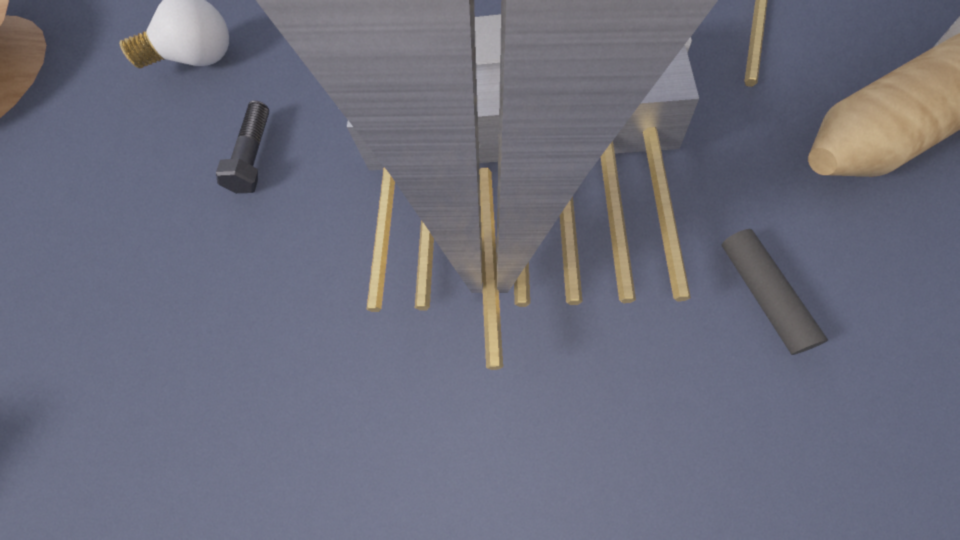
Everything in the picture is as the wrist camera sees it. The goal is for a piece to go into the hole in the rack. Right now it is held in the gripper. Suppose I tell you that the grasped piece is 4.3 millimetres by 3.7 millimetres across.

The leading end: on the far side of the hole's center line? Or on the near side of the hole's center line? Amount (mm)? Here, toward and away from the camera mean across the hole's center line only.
near side, 2.8 mm
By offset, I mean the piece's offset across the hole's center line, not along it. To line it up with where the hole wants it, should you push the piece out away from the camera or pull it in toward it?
Push out
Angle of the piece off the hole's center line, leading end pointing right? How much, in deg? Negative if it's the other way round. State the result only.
-3
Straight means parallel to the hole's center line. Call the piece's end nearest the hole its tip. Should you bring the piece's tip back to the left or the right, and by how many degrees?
The right, 3°
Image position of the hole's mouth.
(474, 144)
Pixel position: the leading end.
(484, 171)
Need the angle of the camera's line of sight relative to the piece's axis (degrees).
51 degrees
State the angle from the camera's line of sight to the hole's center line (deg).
49 degrees
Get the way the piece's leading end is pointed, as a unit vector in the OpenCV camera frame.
[-0.04, -0.89, 0.45]
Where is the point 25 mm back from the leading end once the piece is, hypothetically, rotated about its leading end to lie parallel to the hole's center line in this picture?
(483, 242)
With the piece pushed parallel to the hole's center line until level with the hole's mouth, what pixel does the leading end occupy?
(484, 138)
